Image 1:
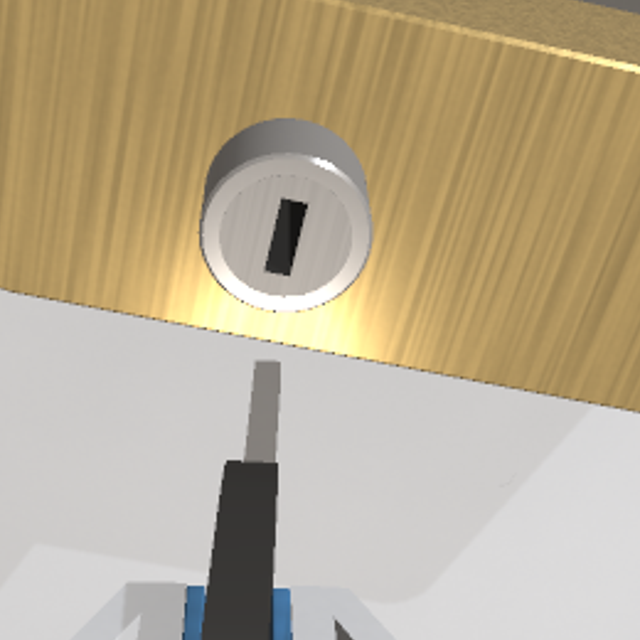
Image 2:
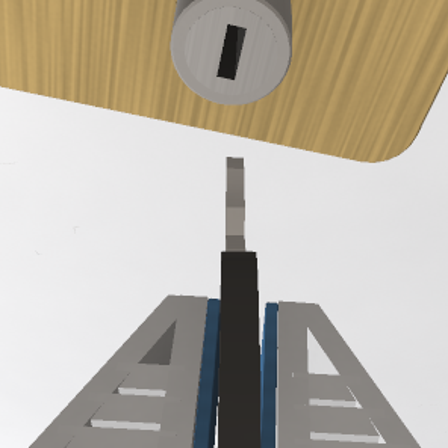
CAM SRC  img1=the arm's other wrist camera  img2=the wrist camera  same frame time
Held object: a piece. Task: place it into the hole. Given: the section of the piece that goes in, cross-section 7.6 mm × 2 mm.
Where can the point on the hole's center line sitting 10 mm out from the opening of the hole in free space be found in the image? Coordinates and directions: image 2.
(228,92)

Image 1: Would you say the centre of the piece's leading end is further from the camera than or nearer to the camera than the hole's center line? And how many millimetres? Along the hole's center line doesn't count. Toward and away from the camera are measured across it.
further, 0.7 mm

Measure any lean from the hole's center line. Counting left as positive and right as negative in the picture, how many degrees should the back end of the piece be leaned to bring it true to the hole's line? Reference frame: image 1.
-2.2°

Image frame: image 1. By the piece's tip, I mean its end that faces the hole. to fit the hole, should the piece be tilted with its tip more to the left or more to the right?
left

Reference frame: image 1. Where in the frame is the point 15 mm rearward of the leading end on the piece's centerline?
(258,491)

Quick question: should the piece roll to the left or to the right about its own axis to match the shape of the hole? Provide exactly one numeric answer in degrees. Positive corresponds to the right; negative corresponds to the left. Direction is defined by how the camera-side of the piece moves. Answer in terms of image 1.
10.2

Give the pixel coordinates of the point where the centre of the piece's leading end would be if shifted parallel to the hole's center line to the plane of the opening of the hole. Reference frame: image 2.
(241,48)

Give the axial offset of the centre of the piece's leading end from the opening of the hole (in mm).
26.6 mm

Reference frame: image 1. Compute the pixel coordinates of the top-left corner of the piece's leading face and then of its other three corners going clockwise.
(256,368), (281,370), (279,393), (255,392)

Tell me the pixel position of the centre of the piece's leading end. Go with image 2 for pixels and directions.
(234,165)

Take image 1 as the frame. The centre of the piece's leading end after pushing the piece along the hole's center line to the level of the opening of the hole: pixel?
(271,244)

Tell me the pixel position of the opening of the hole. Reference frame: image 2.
(231,52)

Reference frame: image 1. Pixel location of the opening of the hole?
(285,237)

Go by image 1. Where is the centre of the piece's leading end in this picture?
(268,381)

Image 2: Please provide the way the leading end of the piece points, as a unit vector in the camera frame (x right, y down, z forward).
[-0.01, -0.80, 0.60]

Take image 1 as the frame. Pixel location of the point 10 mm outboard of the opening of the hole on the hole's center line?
(285,282)

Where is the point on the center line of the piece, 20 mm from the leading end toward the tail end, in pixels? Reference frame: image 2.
(234,283)
